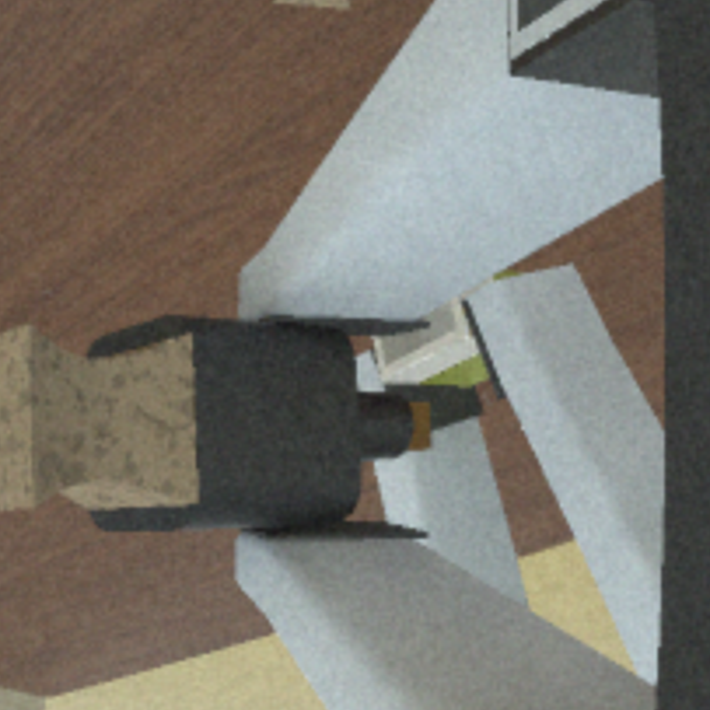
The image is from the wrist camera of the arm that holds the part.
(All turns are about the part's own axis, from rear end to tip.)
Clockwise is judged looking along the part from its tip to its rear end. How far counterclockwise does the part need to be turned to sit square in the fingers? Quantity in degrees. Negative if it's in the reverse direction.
5
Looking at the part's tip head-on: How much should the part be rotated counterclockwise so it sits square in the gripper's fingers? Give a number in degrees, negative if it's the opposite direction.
5
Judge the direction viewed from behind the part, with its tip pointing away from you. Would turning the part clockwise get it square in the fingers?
Yes
